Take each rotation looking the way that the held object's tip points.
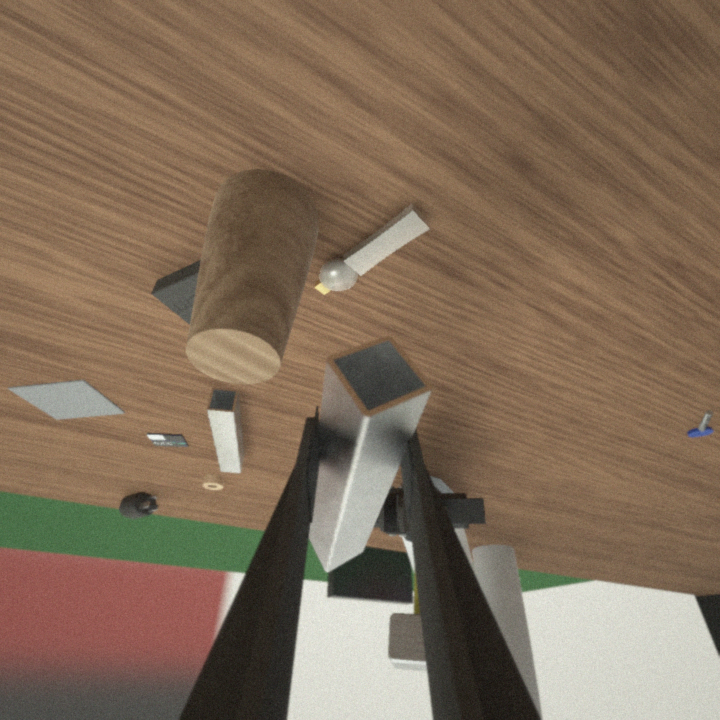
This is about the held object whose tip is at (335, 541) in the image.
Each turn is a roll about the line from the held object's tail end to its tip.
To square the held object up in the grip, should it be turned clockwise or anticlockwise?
clockwise
